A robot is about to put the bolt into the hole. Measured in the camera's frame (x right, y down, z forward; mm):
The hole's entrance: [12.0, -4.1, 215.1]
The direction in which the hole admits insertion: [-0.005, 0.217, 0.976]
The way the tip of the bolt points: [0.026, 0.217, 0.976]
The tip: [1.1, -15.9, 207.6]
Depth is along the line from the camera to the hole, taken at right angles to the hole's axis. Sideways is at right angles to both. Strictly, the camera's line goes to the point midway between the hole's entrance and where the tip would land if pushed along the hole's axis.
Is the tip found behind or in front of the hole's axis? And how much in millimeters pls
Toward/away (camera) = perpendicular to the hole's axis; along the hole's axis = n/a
Behind, 8.3 mm

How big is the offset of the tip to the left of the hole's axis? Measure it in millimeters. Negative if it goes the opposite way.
+12.2

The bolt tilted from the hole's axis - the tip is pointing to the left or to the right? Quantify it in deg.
Right, 2°
